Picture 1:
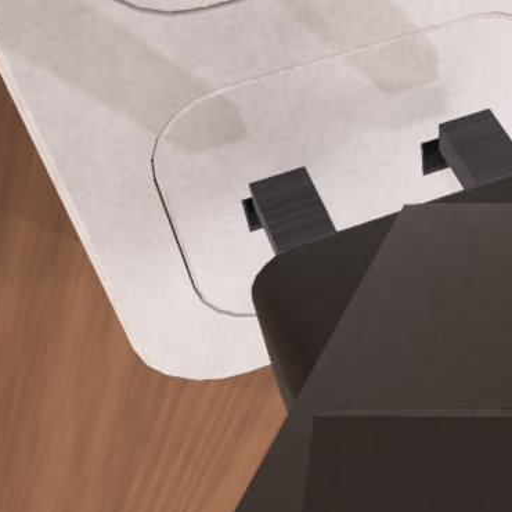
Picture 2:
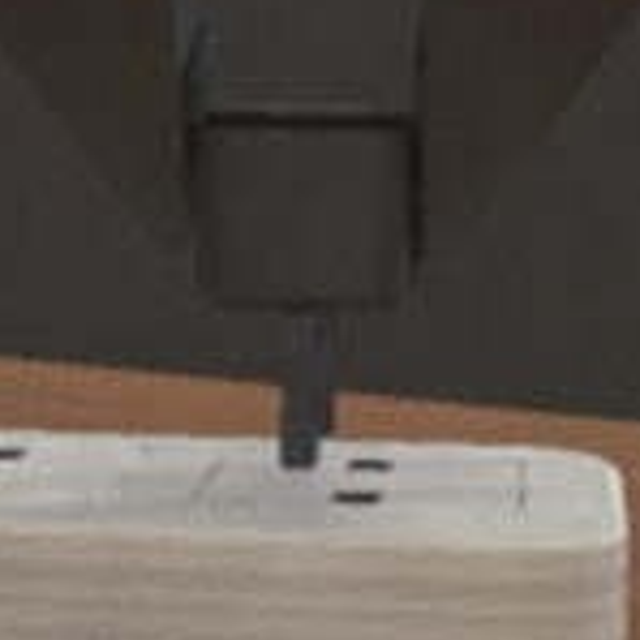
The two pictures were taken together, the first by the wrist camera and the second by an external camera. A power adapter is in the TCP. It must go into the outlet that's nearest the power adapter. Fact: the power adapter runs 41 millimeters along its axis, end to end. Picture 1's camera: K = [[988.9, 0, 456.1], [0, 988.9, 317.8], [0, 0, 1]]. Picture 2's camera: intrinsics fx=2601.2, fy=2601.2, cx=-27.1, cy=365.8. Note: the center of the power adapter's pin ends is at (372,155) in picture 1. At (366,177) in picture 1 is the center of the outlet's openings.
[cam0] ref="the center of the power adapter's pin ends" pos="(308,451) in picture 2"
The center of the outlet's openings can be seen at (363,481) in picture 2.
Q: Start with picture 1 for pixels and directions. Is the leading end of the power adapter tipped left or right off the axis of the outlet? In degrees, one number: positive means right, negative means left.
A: 0

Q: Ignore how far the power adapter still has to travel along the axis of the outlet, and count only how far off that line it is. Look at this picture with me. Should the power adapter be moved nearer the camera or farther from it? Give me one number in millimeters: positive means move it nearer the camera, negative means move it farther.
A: -6.2 mm

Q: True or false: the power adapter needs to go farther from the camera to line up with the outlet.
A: True
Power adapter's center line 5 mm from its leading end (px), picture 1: (388,184)
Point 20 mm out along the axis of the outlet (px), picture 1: (432,298)
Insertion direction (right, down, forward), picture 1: [-0.40, -0.72, 0.56]
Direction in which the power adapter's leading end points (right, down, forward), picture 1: [-0.40, -0.72, 0.56]
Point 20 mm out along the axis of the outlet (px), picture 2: (365,313)
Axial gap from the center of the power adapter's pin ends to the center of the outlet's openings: 3.4 mm
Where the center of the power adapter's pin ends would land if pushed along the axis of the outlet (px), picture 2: (308,479)
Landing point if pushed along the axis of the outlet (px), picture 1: (362,136)
